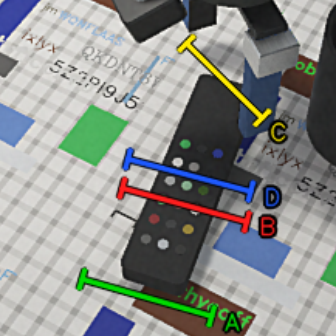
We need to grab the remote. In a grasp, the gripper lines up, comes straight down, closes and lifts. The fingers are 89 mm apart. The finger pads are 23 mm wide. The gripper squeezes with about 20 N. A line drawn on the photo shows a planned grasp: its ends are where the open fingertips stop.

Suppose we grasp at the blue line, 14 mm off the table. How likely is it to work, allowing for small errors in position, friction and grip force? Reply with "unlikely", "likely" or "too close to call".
likely
